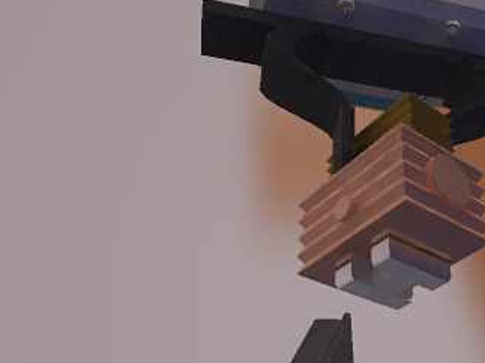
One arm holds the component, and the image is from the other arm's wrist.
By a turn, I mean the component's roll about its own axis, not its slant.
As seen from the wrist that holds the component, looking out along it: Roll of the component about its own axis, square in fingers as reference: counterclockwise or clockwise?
counterclockwise
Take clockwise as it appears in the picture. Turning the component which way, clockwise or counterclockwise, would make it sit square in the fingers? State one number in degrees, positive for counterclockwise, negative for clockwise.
27.3
